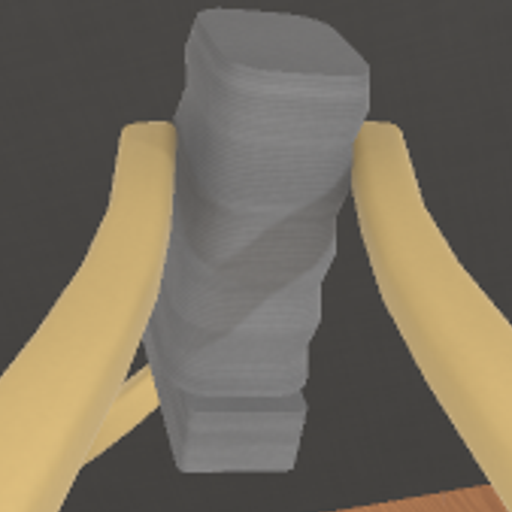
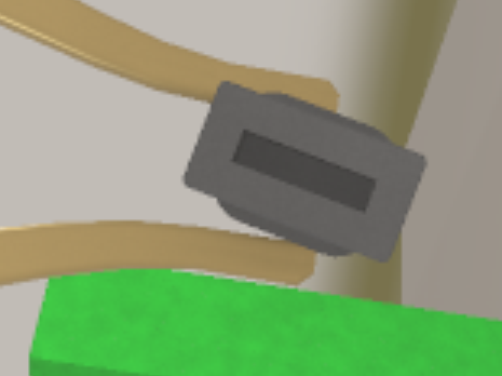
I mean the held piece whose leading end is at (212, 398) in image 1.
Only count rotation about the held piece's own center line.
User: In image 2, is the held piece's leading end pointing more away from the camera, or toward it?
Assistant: Toward
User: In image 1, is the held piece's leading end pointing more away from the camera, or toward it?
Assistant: Away
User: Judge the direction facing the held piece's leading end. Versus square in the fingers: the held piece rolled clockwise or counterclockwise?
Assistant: Clockwise
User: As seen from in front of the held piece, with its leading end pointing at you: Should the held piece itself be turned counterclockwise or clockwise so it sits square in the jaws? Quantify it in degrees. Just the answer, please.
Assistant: Counterclockwise, 13°
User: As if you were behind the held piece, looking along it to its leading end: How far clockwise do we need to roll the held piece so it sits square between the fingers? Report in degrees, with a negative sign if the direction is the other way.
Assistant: 13
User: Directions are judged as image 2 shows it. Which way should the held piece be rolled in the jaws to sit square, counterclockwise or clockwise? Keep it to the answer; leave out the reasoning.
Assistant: Counterclockwise
